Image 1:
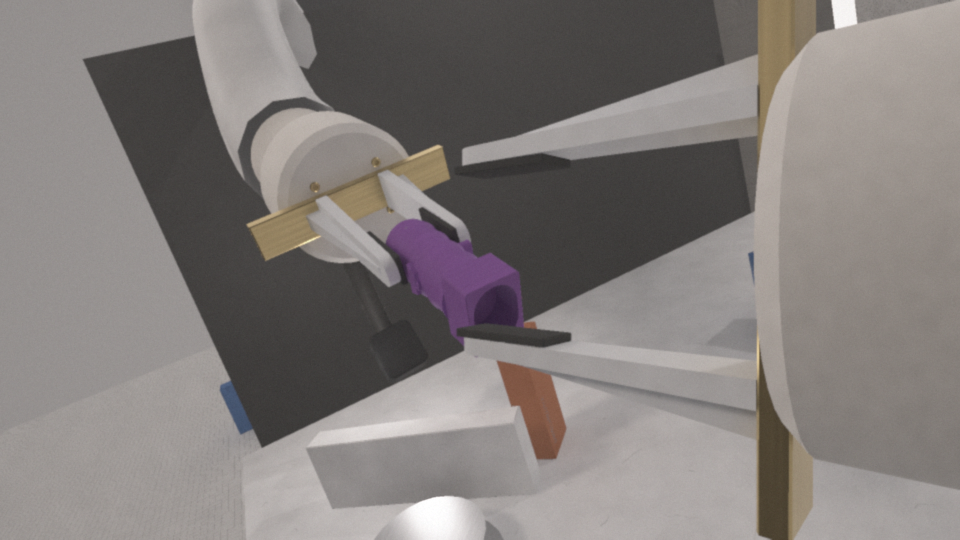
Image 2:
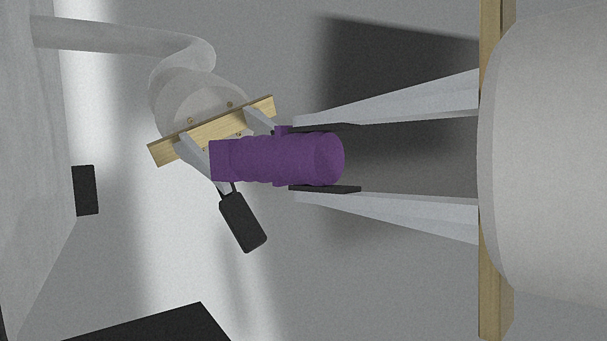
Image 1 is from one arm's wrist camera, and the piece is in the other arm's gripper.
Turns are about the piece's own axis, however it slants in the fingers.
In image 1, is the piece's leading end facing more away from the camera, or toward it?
Toward

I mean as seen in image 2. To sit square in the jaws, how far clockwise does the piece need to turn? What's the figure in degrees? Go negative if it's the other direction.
4
